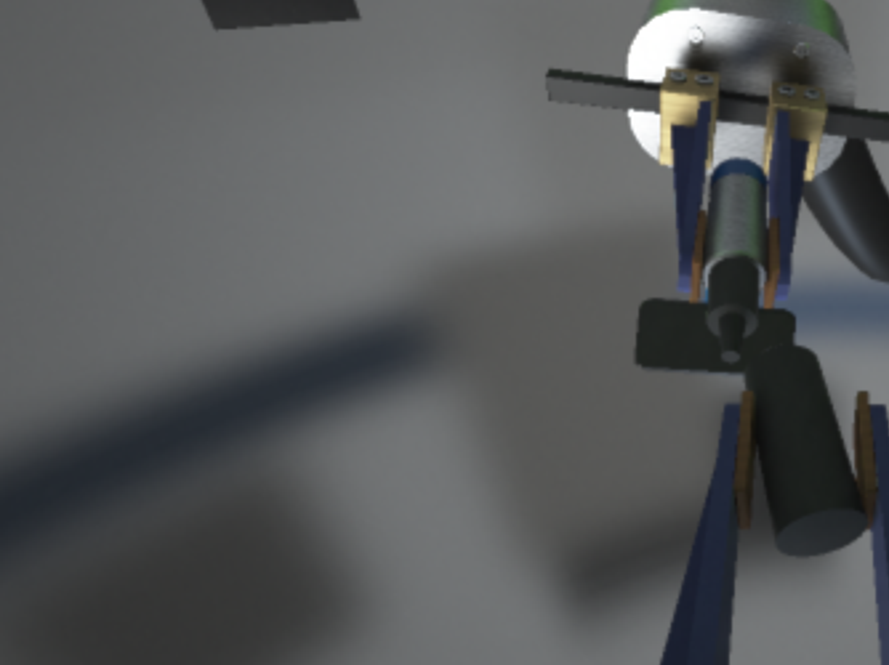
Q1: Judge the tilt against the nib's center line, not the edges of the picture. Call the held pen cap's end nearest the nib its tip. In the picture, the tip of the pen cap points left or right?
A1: left
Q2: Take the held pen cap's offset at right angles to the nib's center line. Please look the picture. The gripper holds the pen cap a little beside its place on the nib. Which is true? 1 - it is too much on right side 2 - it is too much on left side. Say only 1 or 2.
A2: 1
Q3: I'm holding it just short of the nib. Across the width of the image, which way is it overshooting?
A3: To the right.
